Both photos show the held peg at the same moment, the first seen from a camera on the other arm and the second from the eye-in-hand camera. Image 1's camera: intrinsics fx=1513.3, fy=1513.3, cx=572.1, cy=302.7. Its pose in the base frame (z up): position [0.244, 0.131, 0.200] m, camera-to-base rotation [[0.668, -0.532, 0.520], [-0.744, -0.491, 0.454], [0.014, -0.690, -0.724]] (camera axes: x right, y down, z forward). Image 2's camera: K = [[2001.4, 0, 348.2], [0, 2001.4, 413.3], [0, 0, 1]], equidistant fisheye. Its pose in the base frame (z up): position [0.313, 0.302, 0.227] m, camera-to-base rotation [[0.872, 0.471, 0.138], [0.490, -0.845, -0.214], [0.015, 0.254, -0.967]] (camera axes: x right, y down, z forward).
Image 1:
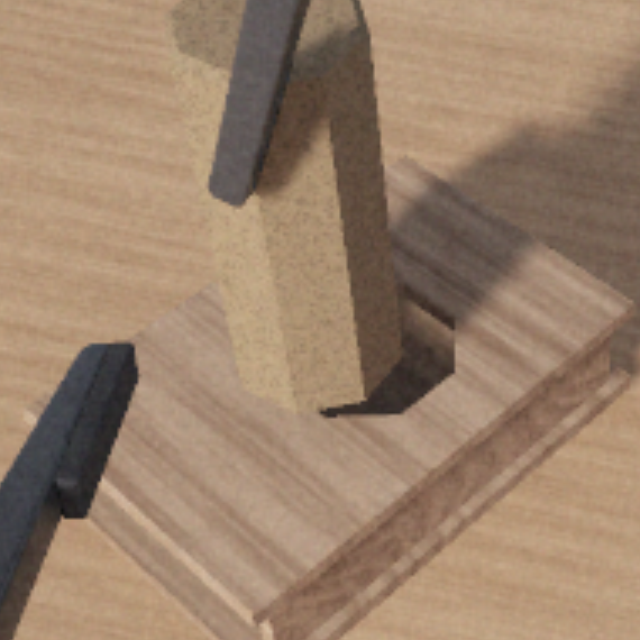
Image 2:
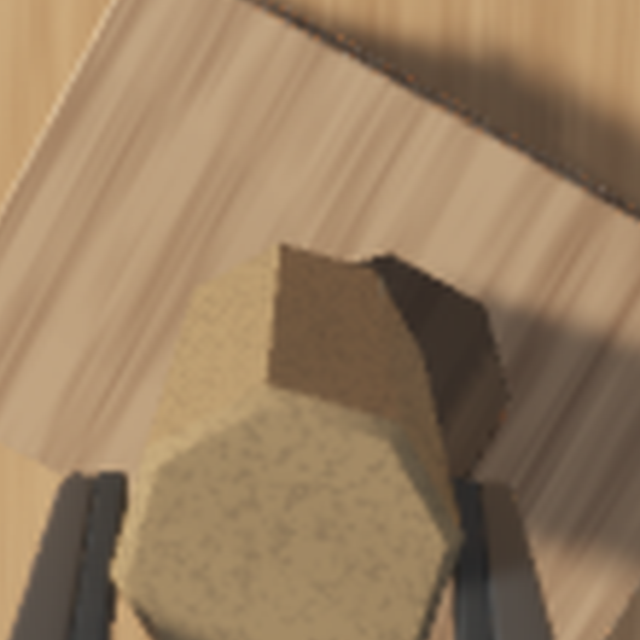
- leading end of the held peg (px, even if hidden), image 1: (318, 353)
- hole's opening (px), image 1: (366, 348)
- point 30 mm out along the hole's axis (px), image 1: (348, 208)
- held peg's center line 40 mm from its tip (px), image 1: (286, 152)
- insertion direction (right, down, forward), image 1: [-0.01, 0.69, 0.72]
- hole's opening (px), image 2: (373, 390)
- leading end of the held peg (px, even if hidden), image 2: (294, 365)
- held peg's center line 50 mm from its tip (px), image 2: (287, 513)
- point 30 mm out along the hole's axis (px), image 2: (382, 470)
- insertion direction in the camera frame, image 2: [-0.02, -0.25, 0.97]
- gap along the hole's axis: 7 mm
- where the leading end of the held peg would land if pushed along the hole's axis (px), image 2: (295, 350)
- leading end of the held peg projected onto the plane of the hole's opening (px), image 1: (323, 381)
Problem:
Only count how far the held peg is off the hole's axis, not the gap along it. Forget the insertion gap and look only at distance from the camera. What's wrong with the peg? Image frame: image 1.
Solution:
Too close to the camera.
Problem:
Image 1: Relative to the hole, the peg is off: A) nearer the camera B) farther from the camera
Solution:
A
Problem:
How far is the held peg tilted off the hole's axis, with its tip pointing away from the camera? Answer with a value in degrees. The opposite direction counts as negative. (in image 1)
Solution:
0
